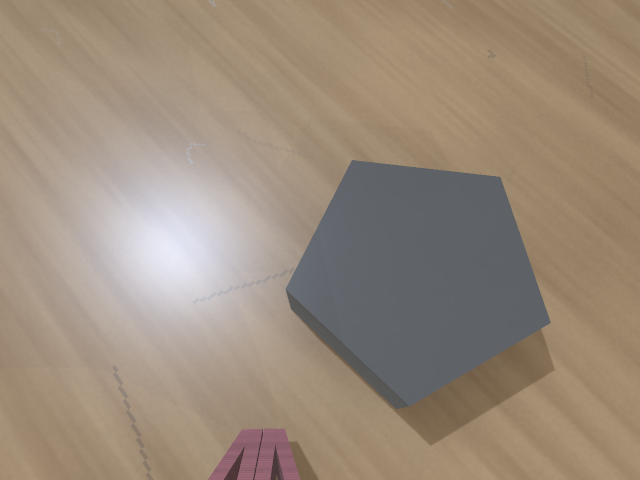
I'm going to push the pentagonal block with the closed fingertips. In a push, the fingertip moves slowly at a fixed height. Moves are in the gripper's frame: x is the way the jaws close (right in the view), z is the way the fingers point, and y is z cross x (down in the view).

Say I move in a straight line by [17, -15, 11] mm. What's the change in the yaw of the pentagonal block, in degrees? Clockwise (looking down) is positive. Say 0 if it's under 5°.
0

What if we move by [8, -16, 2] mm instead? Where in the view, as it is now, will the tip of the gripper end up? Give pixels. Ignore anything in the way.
[306, 350]
